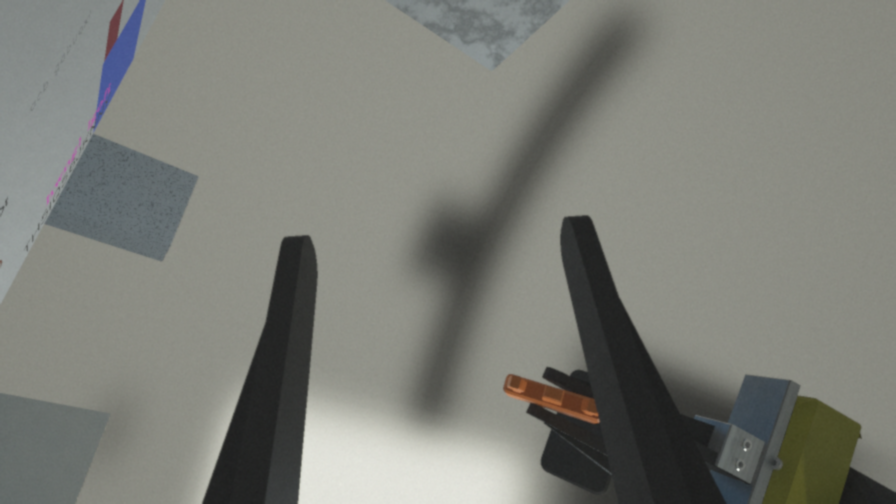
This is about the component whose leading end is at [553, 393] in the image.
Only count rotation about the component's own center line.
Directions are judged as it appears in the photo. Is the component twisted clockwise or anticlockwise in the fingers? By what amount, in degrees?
9° anticlockwise
